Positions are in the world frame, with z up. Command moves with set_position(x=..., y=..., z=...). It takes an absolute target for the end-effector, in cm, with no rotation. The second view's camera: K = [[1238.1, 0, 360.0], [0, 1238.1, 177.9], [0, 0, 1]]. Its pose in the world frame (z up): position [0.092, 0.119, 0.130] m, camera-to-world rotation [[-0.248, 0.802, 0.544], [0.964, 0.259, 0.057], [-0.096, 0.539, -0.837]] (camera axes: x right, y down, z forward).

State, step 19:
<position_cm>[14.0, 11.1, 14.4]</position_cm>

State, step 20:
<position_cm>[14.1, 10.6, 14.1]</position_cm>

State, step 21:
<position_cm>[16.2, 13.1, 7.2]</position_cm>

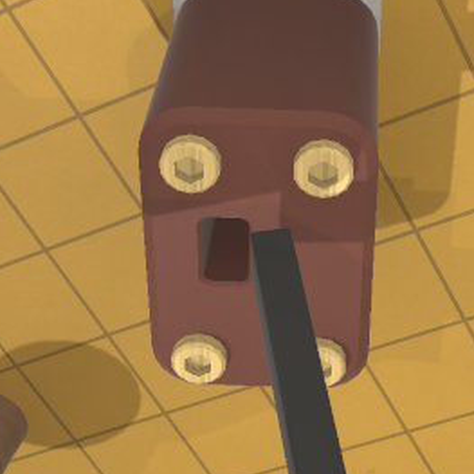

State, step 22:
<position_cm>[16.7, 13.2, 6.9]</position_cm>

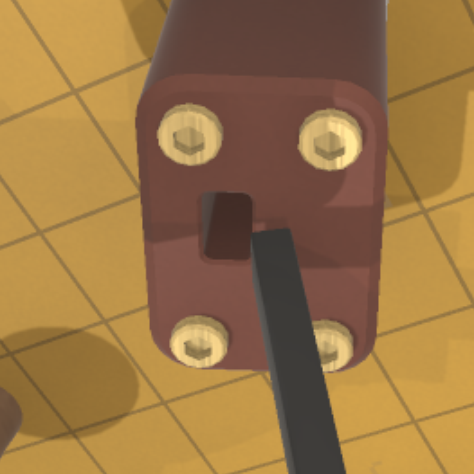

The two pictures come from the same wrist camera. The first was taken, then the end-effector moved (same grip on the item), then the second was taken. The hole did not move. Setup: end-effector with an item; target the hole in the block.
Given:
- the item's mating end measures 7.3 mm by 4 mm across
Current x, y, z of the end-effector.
[16.7, 13.2, 6.9]
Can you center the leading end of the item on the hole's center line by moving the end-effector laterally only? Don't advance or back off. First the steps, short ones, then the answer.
Now at [16.7, 13.2, 6.9]
Move by [0.0, -0.5, 0.0]
x: 16.7 + 0.0 = 16.7
y: 13.2 - 0.5 = 12.7
z: 6.9 + 0.0 = 6.9
Answer: set_position(x=16.7, y=12.7, z=6.9)
